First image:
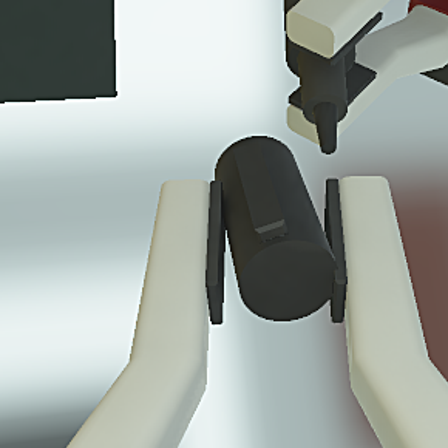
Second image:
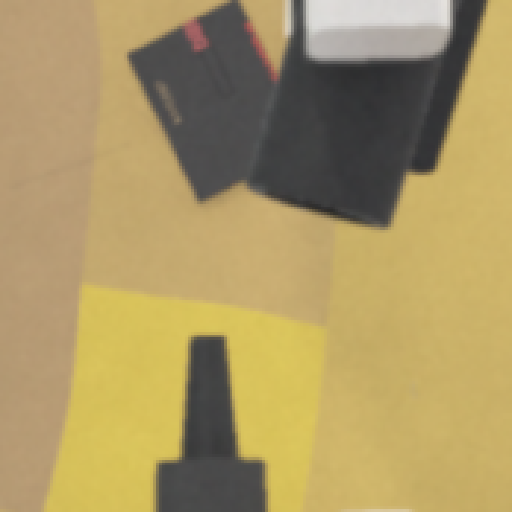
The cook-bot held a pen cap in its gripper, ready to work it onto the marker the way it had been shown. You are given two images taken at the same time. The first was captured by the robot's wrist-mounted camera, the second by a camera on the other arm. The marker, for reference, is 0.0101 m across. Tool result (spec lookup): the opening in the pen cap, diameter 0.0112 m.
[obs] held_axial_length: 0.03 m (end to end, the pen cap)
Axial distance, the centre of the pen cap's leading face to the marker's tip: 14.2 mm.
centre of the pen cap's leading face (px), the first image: (255, 171)
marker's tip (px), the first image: (328, 149)
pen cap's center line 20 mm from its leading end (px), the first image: (276, 239)
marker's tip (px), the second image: (207, 337)
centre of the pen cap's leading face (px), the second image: (317, 208)
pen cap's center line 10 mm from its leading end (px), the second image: (348, 106)
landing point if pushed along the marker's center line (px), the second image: (321, 357)
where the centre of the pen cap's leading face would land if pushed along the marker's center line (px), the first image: (255, 112)
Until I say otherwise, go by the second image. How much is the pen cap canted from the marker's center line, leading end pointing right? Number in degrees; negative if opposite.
-18.0
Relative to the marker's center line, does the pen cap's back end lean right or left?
right
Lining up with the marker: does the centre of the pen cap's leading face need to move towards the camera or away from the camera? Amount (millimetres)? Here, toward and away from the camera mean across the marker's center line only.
14.3 mm towards
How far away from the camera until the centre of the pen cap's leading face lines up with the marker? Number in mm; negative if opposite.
-14.3
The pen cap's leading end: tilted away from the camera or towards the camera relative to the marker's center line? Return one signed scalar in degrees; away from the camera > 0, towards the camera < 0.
9.3
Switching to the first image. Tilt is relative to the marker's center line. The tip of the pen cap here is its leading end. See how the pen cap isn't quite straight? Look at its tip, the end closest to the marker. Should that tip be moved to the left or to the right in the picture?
Right
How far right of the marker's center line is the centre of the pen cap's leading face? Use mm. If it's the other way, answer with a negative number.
-13.5
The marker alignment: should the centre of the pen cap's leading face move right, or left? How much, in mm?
13.5 mm right
